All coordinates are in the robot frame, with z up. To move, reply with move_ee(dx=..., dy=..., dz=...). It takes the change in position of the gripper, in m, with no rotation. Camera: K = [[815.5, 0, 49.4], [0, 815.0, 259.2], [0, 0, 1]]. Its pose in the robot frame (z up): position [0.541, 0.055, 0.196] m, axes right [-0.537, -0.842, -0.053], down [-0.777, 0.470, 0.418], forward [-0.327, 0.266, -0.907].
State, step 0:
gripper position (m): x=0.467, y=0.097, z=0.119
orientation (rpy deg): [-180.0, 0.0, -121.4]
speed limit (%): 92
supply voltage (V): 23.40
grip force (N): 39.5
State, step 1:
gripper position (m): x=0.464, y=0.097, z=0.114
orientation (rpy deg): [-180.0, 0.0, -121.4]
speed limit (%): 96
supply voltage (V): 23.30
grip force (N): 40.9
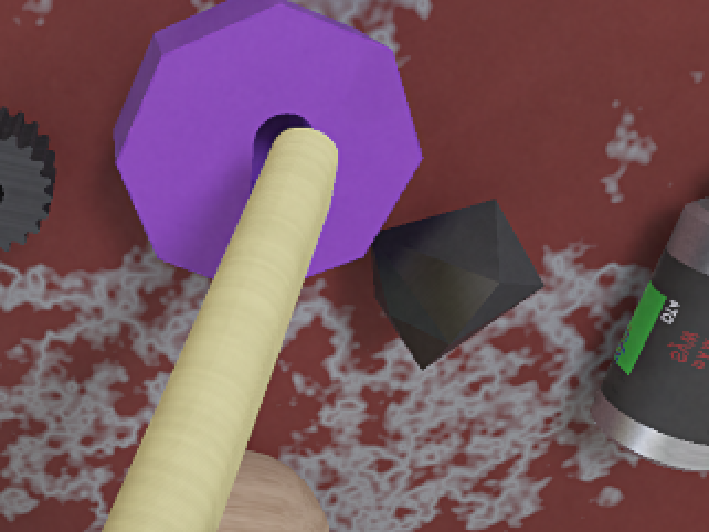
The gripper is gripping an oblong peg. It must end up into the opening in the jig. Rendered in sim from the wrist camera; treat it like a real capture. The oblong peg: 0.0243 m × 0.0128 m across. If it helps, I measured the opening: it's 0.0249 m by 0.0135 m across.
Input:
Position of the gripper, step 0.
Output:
x=0.467, y=0.097, z=0.119
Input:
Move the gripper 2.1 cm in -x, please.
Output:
move_ee(dx=-0.021, dy=0.000, dz=0.000)
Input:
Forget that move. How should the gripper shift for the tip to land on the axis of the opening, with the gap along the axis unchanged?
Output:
move_ee(dx=-0.003, dy=0.002, dz=0.000)
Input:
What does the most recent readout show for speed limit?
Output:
96%
